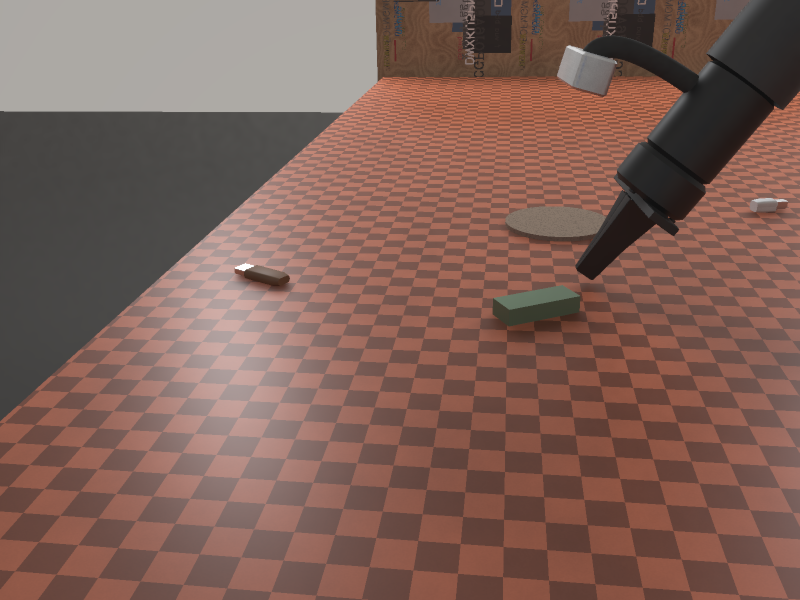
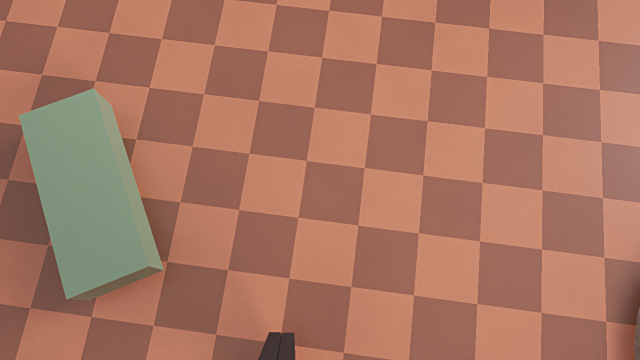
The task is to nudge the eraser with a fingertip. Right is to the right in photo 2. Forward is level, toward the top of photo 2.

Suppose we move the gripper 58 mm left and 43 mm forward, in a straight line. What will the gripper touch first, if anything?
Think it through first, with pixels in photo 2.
Path of the gripper's tip: (282, 355) to (74, 190)
Height above the table: 6 mm to 6 mm
After 38 mm, a finger hits the eraser at (147, 266).
Answer: The eraser
